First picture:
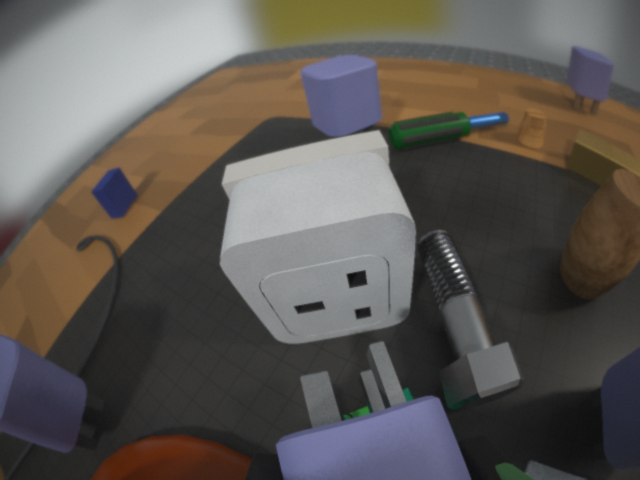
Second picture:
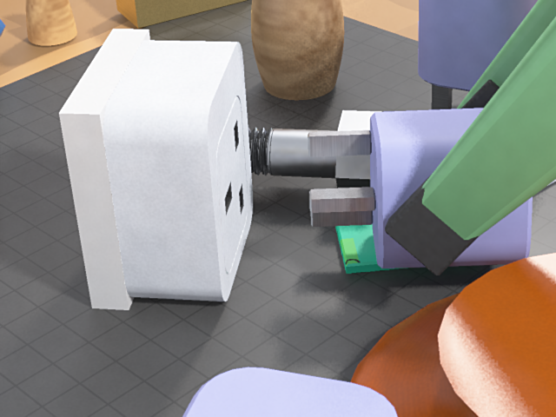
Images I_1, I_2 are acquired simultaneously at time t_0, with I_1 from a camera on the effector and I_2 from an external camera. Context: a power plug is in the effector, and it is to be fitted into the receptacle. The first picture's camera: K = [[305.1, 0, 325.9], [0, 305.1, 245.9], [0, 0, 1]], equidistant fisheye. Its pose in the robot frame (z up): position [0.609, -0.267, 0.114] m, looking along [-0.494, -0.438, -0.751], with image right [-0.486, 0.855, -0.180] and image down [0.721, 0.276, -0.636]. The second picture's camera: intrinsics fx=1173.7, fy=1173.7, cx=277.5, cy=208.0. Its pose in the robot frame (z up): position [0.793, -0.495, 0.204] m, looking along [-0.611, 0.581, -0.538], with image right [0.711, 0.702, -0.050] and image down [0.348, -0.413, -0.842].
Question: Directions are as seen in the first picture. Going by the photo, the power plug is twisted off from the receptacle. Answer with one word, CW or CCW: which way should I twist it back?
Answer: CCW

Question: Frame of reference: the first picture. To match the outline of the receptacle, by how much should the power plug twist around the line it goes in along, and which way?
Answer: Anticlockwise, 11.0°.

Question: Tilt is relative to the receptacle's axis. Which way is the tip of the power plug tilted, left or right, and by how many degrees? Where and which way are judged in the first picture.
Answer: Left, 7.9 degrees

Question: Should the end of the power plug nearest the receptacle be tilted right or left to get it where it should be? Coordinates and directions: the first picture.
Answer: right

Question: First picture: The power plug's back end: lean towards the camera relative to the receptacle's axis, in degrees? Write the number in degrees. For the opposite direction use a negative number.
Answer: +0.8

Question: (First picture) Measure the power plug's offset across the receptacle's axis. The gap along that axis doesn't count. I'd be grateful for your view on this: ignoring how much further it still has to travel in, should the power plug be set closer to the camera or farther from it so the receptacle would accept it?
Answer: closer

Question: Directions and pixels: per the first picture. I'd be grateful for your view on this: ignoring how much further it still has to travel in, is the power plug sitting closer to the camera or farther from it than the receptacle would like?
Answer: farther
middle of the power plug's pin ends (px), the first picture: (338, 369)
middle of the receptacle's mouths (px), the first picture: (332, 303)
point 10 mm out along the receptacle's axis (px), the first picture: (335, 330)
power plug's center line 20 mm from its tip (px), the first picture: (357, 432)
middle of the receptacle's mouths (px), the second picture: (233, 184)
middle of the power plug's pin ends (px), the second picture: (309, 191)
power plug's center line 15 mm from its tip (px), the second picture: (361, 189)
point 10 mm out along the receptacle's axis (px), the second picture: (267, 185)
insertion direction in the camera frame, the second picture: [-0.99, -0.04, 0.15]
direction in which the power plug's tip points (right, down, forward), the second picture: [-1.00, 0.04, 0.04]
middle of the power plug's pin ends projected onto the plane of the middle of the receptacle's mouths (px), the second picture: (232, 188)
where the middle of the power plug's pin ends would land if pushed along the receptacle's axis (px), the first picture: (329, 305)

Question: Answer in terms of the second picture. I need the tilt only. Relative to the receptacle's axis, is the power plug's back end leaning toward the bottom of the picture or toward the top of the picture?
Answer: up
